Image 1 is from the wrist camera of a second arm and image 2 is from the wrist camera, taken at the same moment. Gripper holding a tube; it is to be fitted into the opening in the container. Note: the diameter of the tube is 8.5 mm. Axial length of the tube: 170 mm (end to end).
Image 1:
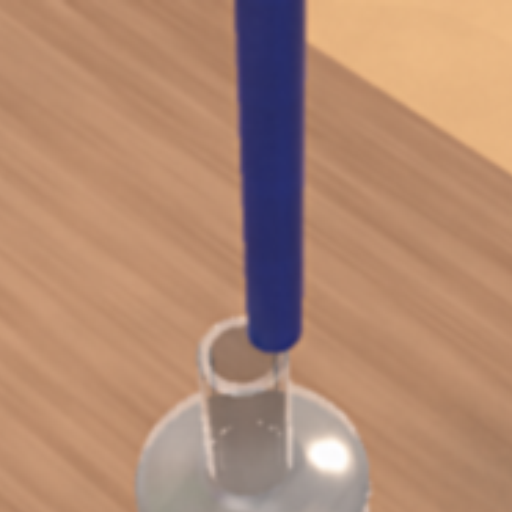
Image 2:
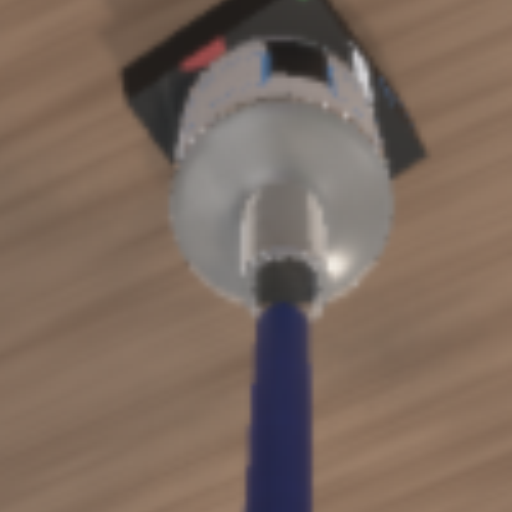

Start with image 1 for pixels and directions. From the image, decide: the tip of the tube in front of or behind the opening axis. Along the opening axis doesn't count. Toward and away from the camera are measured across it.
behind

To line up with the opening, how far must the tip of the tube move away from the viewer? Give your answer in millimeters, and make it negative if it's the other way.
-1.3

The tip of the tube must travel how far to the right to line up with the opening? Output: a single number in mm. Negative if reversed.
-5.1

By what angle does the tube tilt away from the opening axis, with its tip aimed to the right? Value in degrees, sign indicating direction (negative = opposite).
-1
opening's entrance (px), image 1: (242, 354)
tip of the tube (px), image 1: (274, 329)
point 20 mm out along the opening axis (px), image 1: (236, 274)
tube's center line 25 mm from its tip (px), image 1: (273, 227)
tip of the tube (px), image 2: (283, 328)
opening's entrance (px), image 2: (285, 287)
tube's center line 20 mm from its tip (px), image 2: (281, 385)
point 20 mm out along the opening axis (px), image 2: (288, 340)
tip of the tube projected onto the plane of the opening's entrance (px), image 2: (282, 318)
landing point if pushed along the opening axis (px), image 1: (275, 344)

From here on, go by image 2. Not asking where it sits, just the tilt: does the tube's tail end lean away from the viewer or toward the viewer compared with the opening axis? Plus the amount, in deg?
0 deg
